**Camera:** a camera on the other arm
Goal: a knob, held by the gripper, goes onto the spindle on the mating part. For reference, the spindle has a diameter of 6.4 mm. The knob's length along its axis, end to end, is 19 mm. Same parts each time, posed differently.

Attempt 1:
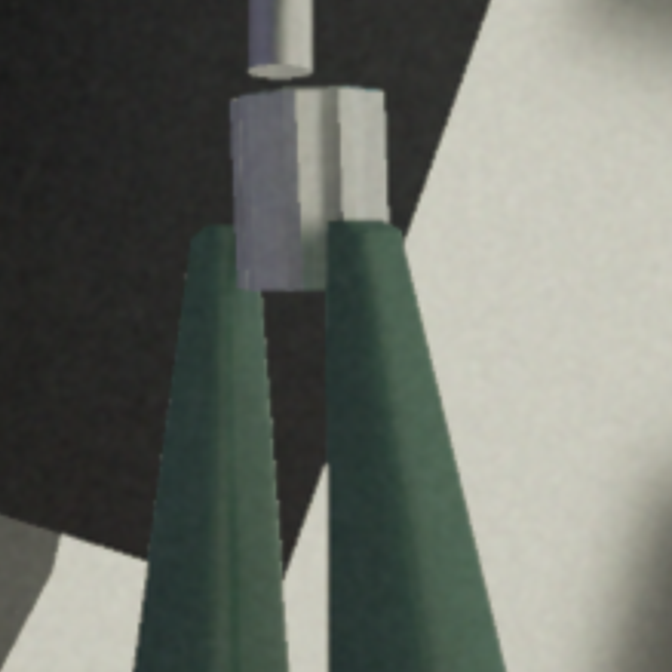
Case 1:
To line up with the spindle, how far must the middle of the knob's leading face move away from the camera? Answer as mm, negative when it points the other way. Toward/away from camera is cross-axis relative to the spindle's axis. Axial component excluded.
3.4
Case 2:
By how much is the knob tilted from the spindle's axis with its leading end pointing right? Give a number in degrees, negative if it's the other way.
-2
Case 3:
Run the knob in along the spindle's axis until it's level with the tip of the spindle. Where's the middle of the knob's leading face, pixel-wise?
[307, 64]
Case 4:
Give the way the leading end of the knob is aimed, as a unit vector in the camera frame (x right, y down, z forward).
[-0.04, -1.00, -0.07]
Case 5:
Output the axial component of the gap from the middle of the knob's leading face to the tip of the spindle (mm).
3.1

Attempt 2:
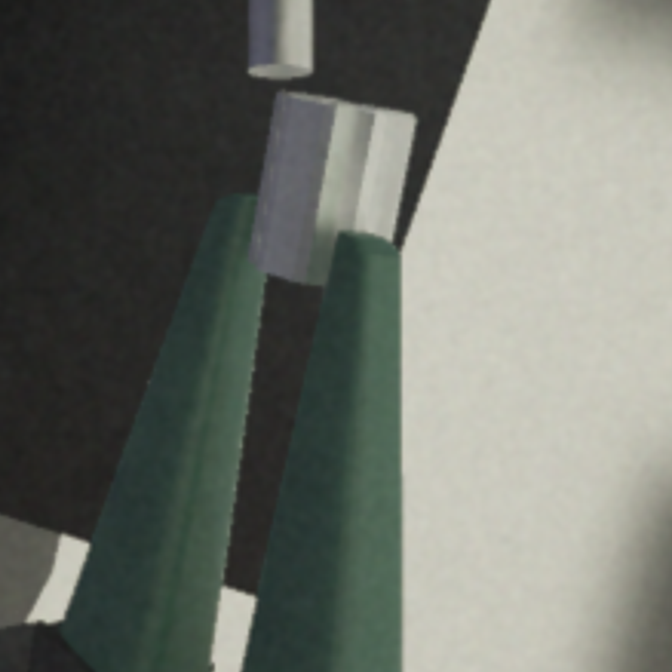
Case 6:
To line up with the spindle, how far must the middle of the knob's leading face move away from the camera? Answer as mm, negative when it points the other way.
-5.9
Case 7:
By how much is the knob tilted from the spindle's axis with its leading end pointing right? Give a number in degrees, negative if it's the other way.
10
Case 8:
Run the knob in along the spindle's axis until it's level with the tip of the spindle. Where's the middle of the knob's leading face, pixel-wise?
[347, 82]
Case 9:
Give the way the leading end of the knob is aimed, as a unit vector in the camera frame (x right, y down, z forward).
[0.18, -0.96, -0.21]
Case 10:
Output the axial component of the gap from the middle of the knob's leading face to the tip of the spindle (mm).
2.1

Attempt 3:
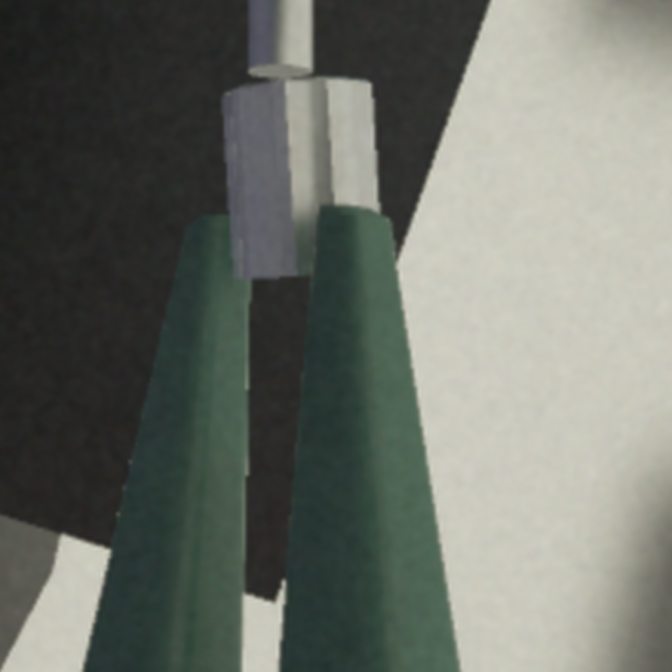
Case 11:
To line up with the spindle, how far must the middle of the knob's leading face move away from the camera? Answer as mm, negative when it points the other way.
0.4
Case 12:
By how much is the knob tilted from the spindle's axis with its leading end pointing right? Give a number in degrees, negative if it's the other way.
-4
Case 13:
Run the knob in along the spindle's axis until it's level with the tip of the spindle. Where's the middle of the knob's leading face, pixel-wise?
[297, 70]
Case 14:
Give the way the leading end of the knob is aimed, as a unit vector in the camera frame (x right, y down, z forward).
[-0.06, -1.00, -0.04]
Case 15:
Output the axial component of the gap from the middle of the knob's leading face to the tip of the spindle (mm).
1.9

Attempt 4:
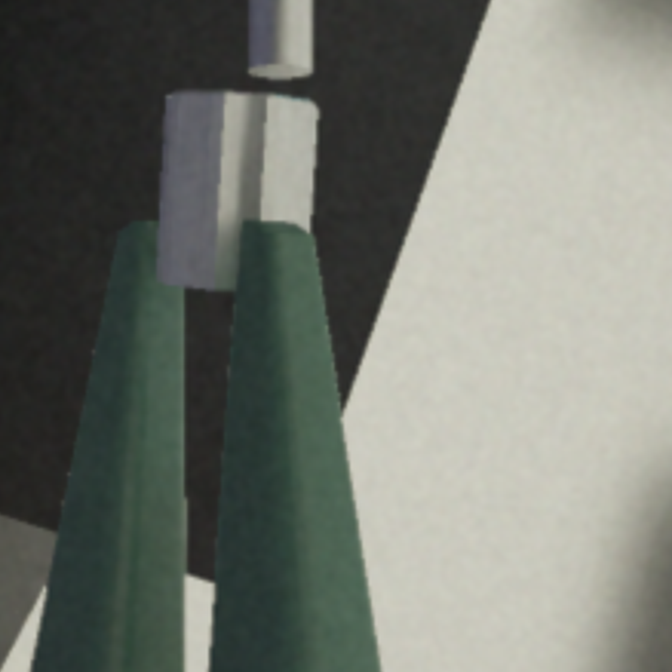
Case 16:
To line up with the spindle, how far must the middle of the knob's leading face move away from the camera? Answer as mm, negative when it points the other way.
1.5
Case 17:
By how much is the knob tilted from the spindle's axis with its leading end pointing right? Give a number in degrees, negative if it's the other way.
3
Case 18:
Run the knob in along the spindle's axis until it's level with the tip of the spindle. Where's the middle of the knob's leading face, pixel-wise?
[242, 68]
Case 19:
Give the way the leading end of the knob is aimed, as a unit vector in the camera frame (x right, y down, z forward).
[0.06, -0.99, -0.08]
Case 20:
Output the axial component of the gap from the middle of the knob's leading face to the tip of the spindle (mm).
3.1

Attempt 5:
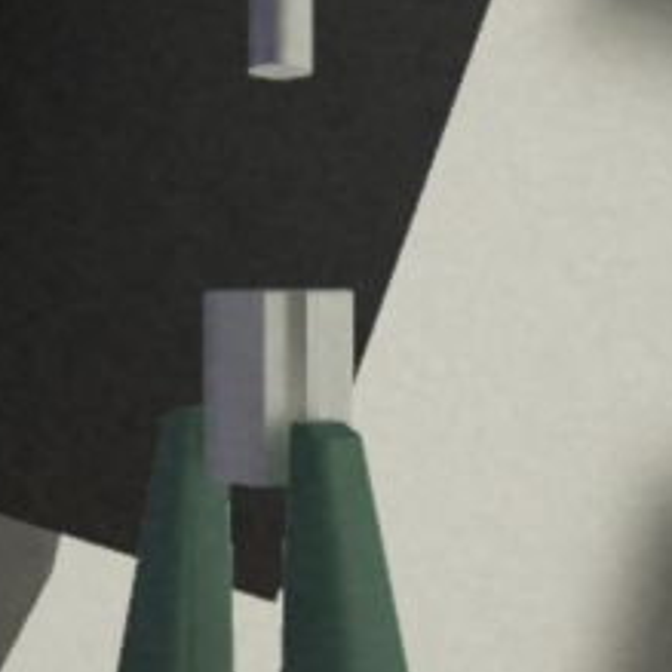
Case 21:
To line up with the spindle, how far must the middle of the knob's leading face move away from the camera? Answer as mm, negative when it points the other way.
0.0
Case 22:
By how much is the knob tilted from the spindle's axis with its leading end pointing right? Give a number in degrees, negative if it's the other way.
0
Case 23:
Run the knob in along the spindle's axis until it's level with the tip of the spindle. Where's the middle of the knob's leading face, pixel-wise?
[279, 71]
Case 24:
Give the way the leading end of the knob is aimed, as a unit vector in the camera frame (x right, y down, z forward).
[0.00, -1.00, 0.00]
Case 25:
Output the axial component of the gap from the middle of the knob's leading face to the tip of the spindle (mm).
22.1

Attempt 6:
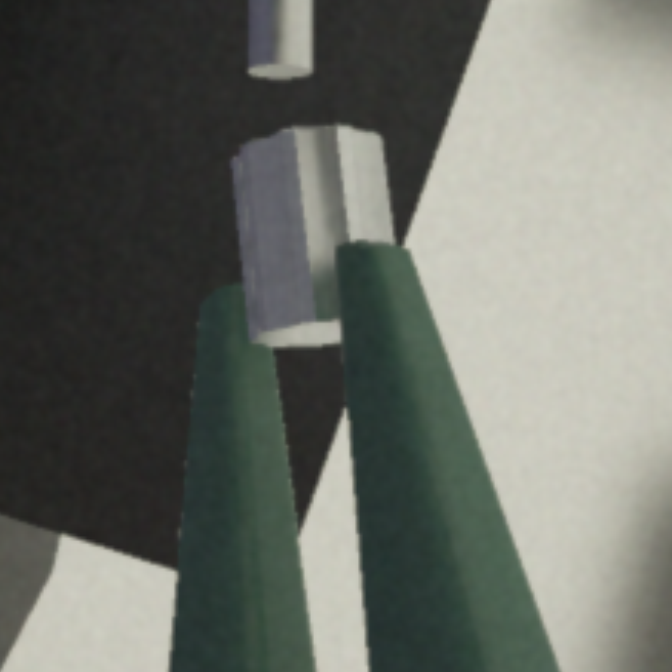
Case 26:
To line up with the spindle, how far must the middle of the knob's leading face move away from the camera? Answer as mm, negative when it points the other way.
1.0
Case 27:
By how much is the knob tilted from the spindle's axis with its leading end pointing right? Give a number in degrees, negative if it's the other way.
-6
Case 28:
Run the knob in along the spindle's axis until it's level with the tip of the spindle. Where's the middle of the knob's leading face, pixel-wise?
[307, 69]
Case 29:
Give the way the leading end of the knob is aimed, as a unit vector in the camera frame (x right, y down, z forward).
[-0.10, -0.98, 0.17]
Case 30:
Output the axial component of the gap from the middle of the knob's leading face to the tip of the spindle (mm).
8.1

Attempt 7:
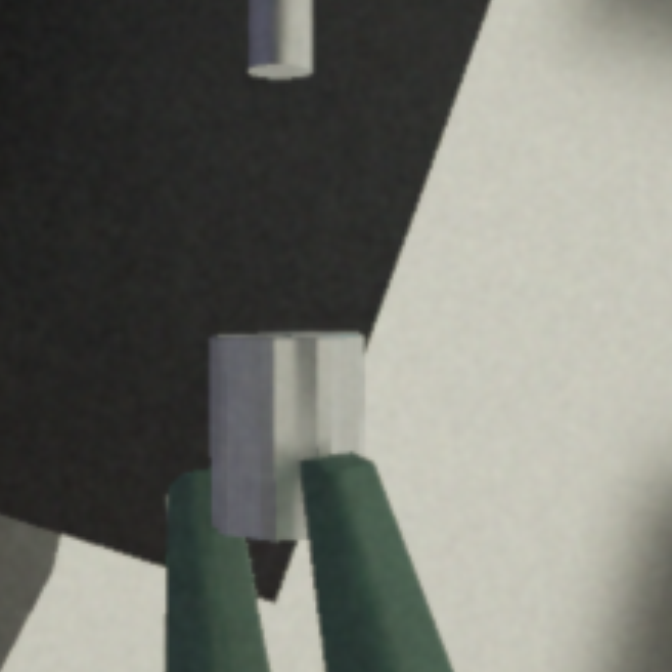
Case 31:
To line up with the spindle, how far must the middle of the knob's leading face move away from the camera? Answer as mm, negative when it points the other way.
3.6
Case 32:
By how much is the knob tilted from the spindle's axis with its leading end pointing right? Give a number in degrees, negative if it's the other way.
0
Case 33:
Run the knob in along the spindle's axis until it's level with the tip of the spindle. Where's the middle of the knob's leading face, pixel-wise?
[288, 63]
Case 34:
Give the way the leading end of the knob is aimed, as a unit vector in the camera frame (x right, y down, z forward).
[-0.01, -1.00, 0.01]
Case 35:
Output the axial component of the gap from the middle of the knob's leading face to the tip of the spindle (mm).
26.5

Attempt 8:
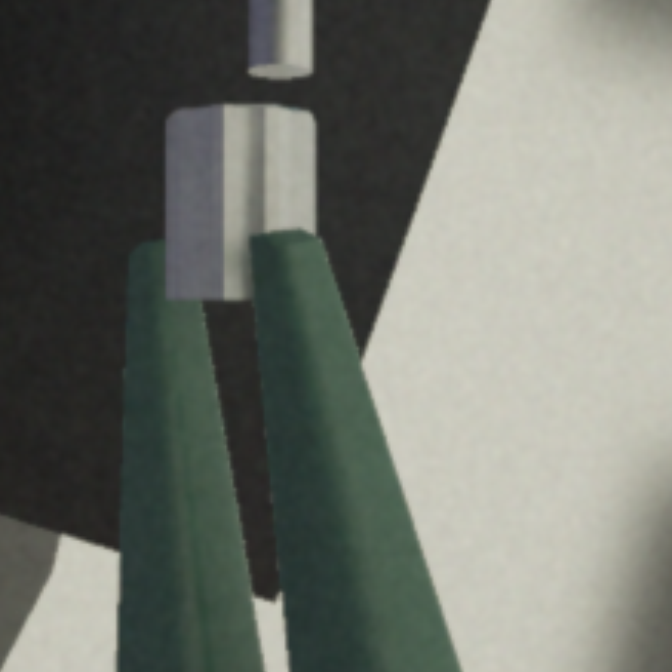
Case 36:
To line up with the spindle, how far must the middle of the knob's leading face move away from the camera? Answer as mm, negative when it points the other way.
-1.2
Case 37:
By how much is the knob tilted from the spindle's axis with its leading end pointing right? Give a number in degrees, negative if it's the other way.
0
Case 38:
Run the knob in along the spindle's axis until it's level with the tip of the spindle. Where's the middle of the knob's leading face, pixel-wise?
[241, 73]
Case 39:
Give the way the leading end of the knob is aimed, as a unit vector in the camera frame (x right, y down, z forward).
[0.00, -1.00, 0.00]
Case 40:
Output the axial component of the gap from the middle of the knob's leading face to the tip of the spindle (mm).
4.4
